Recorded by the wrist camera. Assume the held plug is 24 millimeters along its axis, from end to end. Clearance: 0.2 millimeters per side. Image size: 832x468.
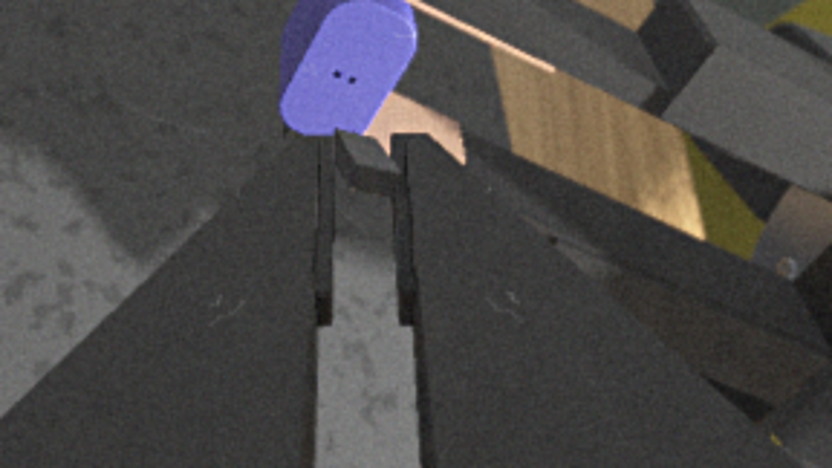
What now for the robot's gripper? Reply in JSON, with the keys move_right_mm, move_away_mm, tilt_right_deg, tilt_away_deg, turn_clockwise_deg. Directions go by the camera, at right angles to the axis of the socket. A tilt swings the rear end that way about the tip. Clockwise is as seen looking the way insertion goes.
{"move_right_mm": 0.4, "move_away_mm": -2.3, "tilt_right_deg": -8, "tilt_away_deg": 19, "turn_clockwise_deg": 9}

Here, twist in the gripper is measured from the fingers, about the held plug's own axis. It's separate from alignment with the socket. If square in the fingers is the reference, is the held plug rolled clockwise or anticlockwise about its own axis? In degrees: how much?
Can't tell exactly from this view: somewhere between 36.0 deg clockwise and 1.0 deg anticlockwise. A closer look or another angle would help.
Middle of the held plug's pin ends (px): (344, 132)
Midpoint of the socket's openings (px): (344, 77)
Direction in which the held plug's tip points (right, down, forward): [-0.17, -0.28, 0.95]
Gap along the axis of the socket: 12.0 mm
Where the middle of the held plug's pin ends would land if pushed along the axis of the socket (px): (342, 90)
